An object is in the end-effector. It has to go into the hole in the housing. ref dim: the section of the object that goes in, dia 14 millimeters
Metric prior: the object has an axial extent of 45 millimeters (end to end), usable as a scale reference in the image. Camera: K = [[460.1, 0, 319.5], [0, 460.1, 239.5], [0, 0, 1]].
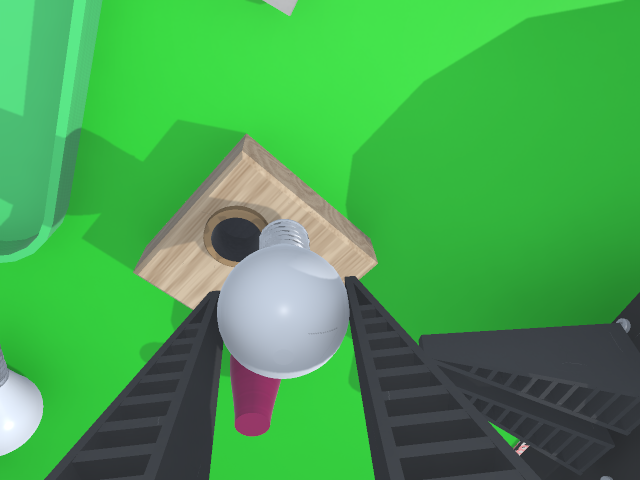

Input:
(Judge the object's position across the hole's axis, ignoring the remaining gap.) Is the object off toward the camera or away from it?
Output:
toward

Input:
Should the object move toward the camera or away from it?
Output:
away

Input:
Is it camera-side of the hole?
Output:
Yes.

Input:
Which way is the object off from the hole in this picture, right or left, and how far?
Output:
Right, 13 mm
